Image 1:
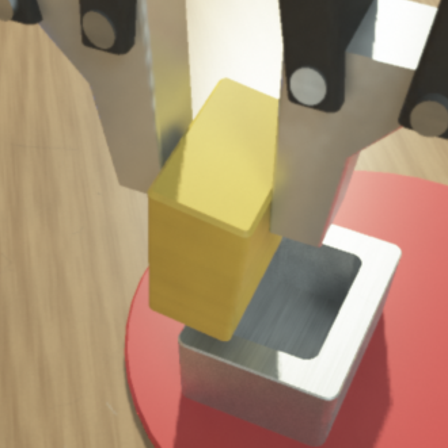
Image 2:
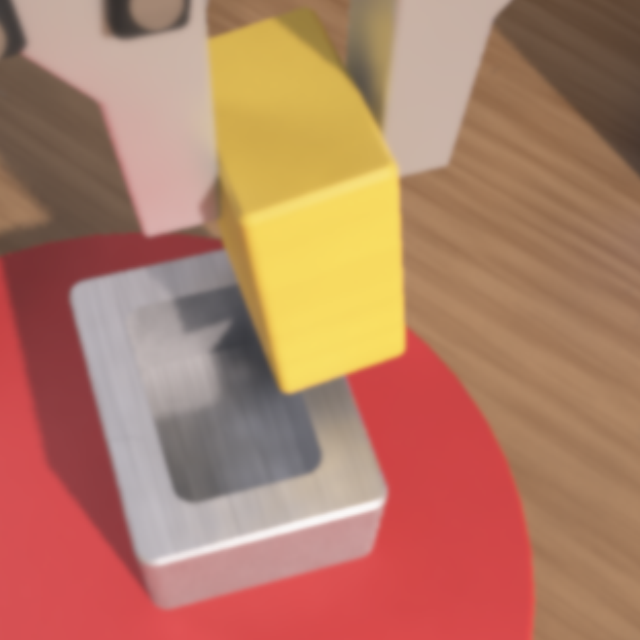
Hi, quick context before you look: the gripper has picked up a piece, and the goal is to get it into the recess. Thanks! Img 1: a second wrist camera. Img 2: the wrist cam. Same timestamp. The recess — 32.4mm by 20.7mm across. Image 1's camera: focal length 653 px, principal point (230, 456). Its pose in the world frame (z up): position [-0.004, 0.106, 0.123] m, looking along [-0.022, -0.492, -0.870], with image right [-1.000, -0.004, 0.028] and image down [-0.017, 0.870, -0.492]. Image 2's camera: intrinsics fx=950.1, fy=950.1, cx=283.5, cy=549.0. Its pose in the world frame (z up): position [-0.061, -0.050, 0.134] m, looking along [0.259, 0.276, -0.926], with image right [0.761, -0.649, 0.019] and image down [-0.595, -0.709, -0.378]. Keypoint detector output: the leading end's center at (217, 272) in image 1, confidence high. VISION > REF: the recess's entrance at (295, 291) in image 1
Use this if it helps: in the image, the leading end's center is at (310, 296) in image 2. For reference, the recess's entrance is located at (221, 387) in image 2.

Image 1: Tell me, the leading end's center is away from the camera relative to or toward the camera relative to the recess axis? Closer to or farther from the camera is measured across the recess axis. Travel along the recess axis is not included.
Toward
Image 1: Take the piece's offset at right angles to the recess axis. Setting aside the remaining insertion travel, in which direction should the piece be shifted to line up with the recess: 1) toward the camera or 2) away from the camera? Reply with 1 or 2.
2
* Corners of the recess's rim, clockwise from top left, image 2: (122, 310), (261, 278), (328, 469), (177, 508)
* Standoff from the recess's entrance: 5.6 mm
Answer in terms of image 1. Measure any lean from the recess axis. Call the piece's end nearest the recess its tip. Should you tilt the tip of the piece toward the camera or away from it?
toward
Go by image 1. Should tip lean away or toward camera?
toward
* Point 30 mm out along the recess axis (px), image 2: (210, 239)
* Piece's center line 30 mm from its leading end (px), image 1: (234, 156)
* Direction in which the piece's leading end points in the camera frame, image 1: [-0.11, 0.36, 0.93]
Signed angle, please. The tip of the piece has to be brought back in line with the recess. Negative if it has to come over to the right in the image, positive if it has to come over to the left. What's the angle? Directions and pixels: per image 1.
-5°
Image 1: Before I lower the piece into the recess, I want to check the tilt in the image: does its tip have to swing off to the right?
Yes
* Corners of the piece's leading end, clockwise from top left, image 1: (209, 209), (278, 238), (225, 341), (151, 308)
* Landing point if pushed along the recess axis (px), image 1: (217, 292)
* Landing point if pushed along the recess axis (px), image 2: (308, 320)
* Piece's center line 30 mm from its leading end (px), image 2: (279, 114)
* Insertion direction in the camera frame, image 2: [-0.02, 0.38, 0.93]
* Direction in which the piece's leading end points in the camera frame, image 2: [0.14, 0.42, 0.89]
